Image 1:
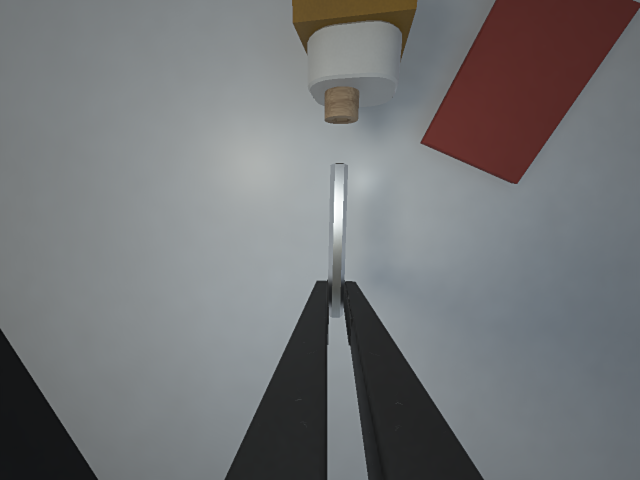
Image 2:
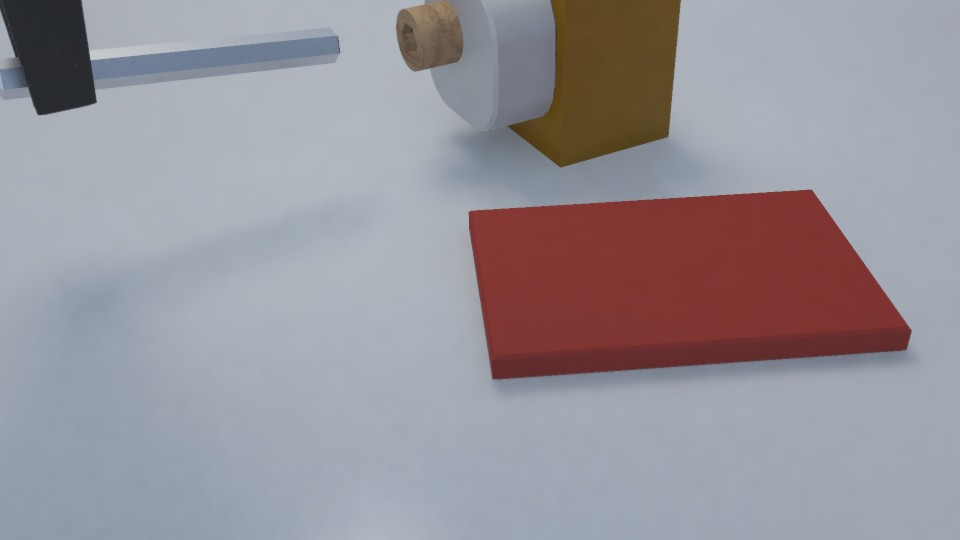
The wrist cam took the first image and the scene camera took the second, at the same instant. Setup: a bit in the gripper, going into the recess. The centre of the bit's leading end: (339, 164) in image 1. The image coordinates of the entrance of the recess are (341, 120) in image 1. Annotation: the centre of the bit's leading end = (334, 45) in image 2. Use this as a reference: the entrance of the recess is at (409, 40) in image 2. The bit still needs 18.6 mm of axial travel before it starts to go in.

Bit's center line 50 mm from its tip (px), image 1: (336, 272)
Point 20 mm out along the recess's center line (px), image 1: (339, 167)
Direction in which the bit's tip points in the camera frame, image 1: [0.02, -0.99, -0.14]
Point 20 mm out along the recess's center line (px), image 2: (330, 57)
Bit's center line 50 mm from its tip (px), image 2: (108, 68)
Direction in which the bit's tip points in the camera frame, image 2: [0.87, -0.19, 0.45]
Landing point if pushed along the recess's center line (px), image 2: (408, 29)
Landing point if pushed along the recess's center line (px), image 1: (340, 118)
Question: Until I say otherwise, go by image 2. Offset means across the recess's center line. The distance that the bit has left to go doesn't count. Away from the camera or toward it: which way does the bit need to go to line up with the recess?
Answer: away
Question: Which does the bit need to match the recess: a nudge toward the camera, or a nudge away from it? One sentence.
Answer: It needs a nudge away from the camera.
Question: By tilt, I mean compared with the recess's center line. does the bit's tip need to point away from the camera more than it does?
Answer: no
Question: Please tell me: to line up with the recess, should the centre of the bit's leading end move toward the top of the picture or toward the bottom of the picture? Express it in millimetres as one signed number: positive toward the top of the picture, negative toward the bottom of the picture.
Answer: -2.6
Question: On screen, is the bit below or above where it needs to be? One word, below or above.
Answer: above
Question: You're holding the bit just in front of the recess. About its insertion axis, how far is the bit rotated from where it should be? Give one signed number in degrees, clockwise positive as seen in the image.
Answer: +8.9°
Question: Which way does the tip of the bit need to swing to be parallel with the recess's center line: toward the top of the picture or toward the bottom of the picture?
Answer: Up
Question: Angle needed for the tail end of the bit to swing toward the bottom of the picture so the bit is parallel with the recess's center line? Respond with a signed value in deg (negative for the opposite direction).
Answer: +5.5
